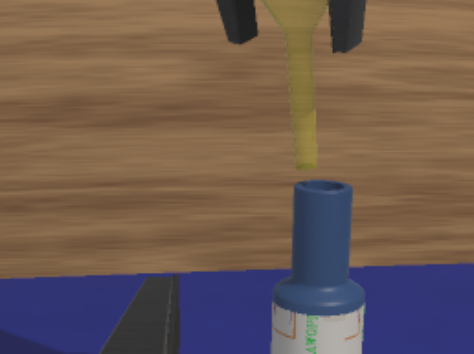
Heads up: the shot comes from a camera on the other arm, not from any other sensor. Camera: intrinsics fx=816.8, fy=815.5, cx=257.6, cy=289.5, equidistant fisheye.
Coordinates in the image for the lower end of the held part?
[305, 167]
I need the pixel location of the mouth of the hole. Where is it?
[323, 185]
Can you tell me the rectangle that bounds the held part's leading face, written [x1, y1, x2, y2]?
[294, 165, 317, 169]
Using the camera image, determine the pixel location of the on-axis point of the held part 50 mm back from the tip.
[298, 23]
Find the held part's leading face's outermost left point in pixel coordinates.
[294, 167]
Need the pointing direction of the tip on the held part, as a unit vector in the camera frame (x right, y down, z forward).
[0.06, 0.93, 0.36]
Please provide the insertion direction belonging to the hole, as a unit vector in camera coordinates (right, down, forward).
[-0.02, 0.94, 0.33]
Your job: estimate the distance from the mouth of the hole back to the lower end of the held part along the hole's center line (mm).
5.9 mm
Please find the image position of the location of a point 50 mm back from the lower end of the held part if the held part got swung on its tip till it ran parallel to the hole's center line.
[309, 23]
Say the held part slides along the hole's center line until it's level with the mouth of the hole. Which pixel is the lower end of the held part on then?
[305, 184]
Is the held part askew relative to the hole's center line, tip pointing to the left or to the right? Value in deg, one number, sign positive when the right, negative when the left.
+4
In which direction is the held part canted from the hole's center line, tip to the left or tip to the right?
right
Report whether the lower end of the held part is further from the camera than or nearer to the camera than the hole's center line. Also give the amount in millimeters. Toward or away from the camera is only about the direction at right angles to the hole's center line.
Can't tell exactly from this view: probably between 4.0 mm nearer and 9.0 mm further. A closer look or another angle would help.
